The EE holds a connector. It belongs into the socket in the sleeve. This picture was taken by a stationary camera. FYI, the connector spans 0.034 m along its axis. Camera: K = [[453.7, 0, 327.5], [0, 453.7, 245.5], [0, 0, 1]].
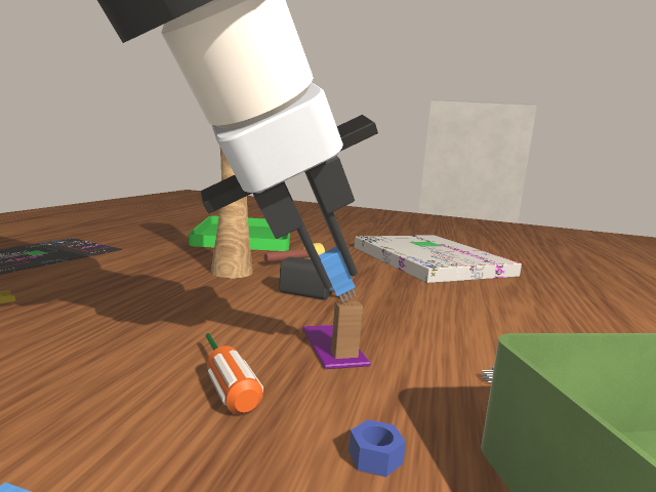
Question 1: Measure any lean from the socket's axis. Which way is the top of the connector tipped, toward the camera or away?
toward
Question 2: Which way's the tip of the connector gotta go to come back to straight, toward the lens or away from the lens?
Toward
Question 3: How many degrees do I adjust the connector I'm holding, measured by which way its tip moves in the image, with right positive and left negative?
-21°
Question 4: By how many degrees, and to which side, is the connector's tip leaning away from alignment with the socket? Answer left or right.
21 degrees, right
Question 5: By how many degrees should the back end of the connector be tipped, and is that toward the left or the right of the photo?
21°, toward the right.
